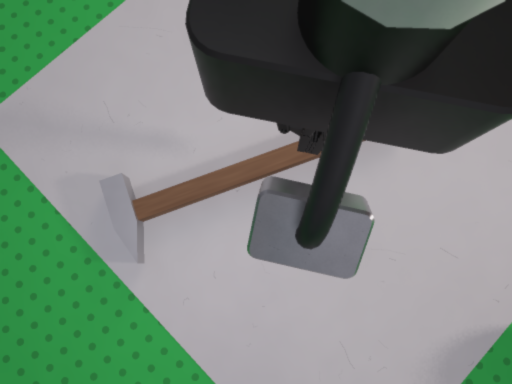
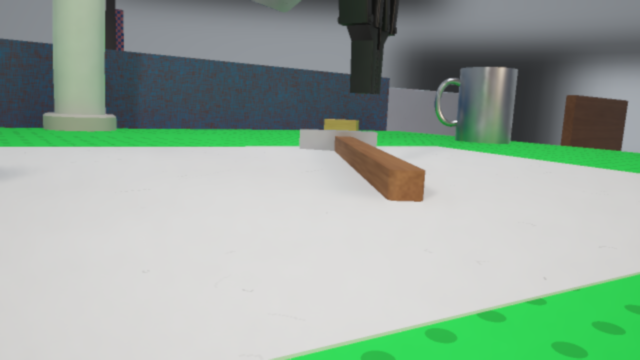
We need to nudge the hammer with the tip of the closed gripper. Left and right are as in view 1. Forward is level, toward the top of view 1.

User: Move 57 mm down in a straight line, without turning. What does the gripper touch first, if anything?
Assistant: The hammer
